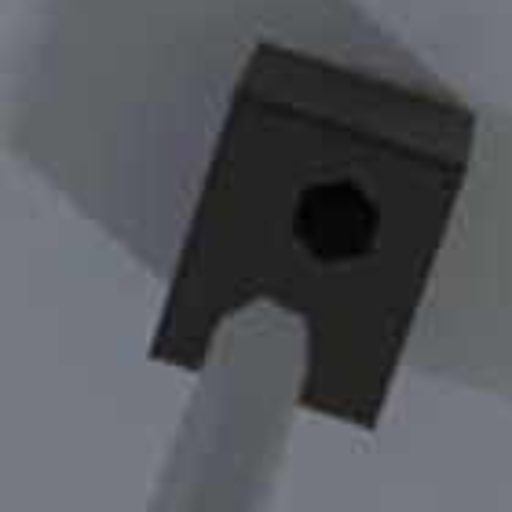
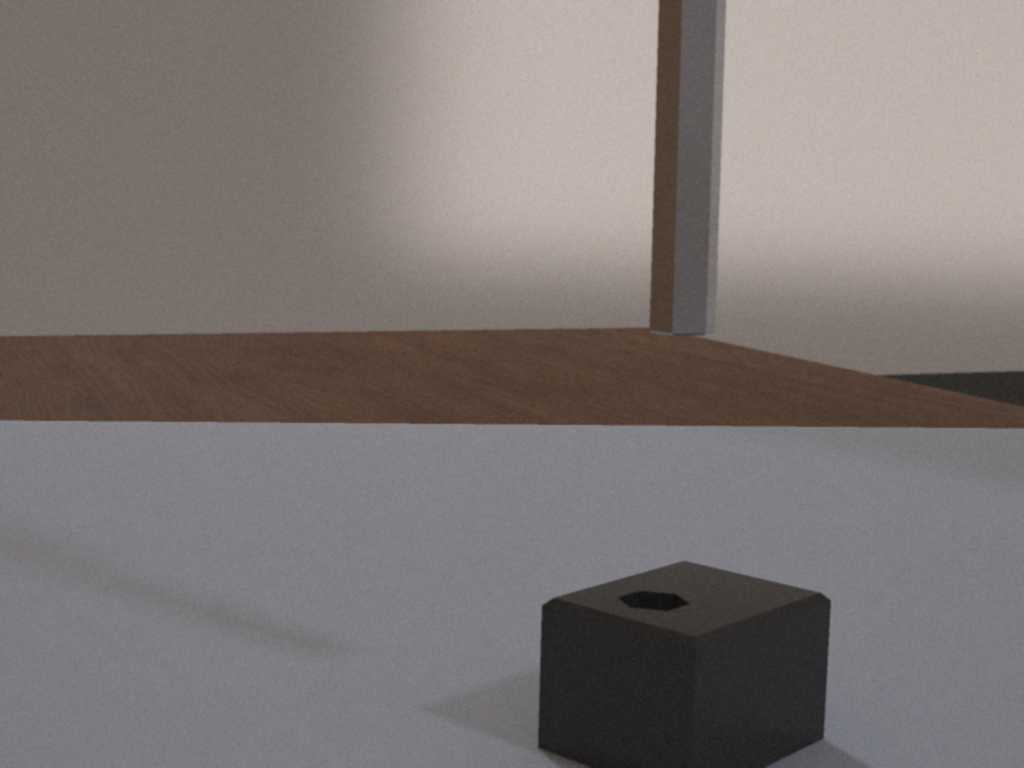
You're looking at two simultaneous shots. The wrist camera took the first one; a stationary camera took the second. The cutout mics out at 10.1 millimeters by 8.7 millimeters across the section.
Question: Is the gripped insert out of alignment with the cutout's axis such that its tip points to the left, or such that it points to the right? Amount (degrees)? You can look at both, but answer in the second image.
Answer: 0°
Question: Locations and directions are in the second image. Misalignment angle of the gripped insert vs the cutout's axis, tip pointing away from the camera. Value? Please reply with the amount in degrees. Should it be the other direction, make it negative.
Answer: 0
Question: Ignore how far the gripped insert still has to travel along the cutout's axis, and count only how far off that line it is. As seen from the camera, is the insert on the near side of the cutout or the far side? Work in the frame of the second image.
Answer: near
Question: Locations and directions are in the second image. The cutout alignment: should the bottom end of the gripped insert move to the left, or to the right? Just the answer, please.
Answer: Left
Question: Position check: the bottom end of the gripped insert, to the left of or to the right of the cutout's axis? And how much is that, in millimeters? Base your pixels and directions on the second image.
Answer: 2 mm right
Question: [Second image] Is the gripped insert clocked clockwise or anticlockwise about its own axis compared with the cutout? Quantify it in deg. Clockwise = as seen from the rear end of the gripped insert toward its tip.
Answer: 20° anticlockwise
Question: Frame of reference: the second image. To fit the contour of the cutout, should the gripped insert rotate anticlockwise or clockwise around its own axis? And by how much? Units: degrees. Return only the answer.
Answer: 20° clockwise
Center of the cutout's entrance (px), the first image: (336, 221)
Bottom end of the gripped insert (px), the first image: (264, 341)
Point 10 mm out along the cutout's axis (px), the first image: (326, 253)
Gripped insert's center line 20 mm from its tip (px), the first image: (235, 429)
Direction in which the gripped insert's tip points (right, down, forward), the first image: [-0.01, -0.28, 0.96]
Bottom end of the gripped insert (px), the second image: (682, 332)
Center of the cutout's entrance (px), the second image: (653, 600)
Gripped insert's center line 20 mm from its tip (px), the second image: (687, 178)
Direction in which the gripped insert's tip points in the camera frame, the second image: [-0.02, 0.99, 0.13]
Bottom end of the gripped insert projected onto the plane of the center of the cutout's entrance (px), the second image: (671, 604)
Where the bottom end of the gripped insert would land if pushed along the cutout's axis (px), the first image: (309, 214)
